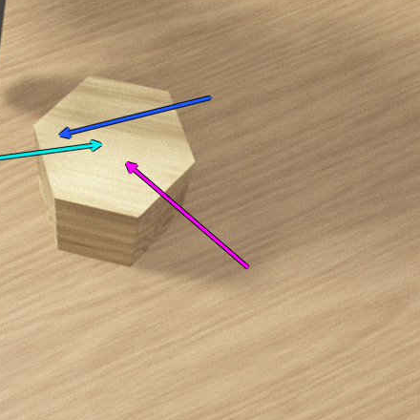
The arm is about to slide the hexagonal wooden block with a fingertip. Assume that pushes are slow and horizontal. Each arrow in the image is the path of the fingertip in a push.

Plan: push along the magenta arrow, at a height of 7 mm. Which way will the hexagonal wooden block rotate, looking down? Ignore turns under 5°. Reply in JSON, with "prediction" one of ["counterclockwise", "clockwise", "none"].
{"prediction": "counterclockwise"}
